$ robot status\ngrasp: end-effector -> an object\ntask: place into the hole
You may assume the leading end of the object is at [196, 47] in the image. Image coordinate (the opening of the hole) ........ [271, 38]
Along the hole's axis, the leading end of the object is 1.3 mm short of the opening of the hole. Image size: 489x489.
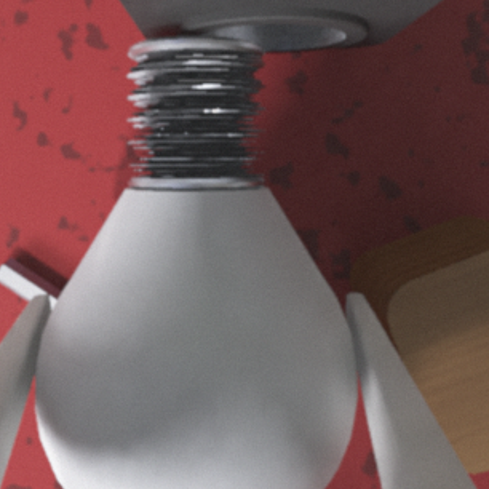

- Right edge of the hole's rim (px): [344, 38]
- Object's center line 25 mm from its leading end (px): [197, 182]
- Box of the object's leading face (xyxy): [132, 35, 260, 57]
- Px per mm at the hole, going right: 5.5
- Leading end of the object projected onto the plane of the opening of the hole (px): [196, 40]
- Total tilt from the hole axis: 0°
